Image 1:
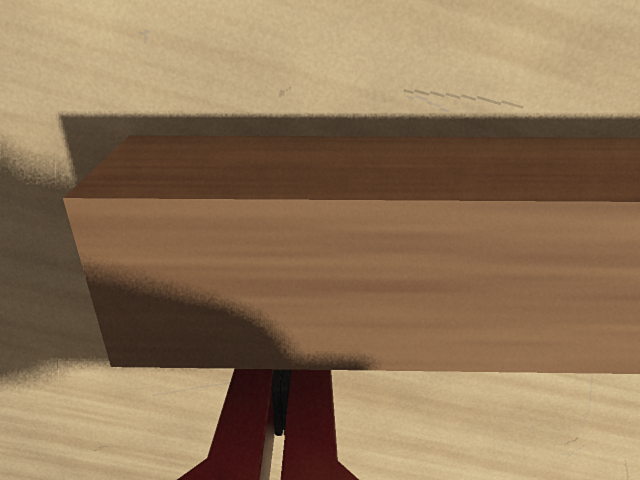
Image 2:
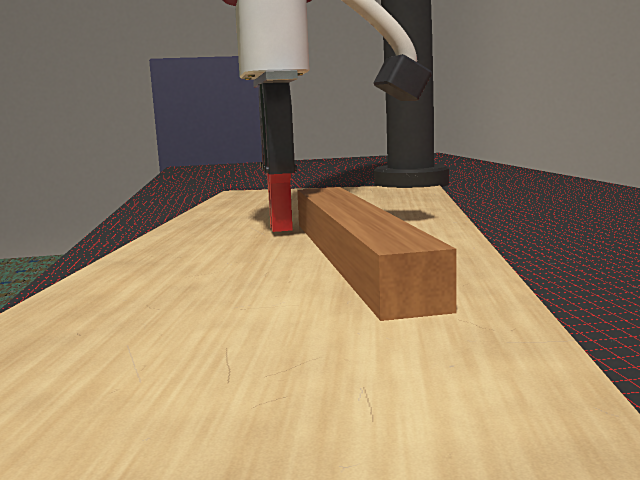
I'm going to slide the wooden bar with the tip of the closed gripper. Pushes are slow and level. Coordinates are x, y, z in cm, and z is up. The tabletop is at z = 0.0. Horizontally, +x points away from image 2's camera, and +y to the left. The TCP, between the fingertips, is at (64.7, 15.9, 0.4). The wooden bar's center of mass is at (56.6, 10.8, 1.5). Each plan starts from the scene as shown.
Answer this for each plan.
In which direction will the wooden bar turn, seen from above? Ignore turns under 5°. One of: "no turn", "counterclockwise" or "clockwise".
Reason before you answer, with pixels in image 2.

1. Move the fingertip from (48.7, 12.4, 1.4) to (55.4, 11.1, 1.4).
Center of mass: (353, 233)
Path: (331, 266) to (351, 238)
The line of the push goes through the center of mass.
The fingertip meets that side 69° from head-on, so it slides along it, and the force ends up right of the center of mass.
That turns it counterclockwise.
Answer: counterclockwise

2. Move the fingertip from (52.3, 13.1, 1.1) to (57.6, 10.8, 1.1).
Center of mass: (353, 233)
Path: (317, 256) to (354, 235)
Looking along the push, its line passes 0.3 cm left of the center of mass.
That leaves almost no lever to turn it.
Answer: no turn
